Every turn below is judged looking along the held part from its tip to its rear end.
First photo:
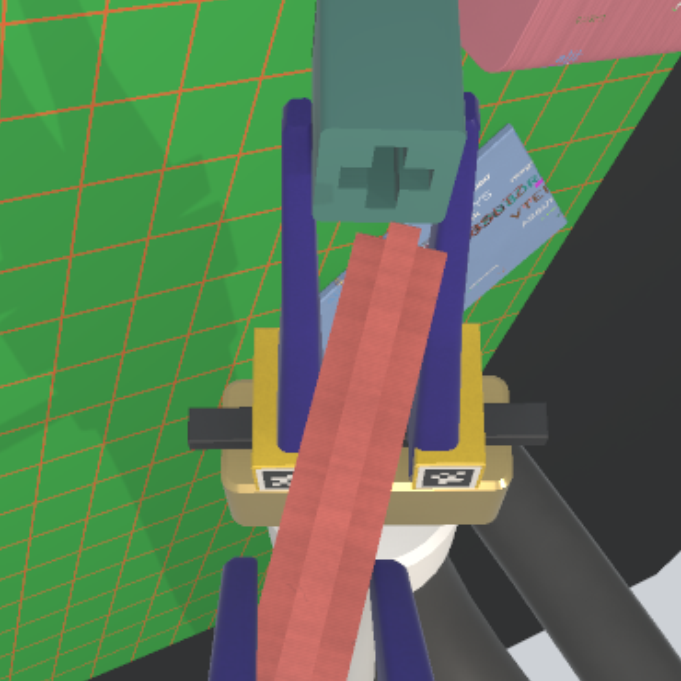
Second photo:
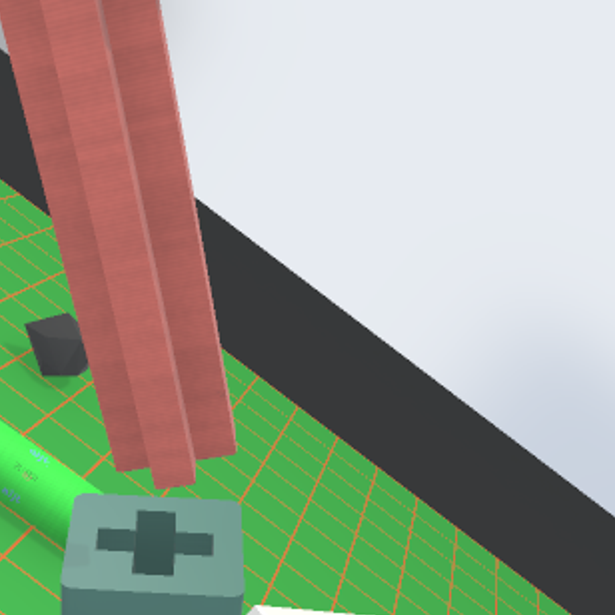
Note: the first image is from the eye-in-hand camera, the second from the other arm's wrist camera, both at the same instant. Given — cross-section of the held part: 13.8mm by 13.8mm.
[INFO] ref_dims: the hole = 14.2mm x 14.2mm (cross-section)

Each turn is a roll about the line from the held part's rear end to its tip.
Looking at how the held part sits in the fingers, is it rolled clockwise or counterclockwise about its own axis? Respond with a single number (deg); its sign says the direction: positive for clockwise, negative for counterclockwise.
+1
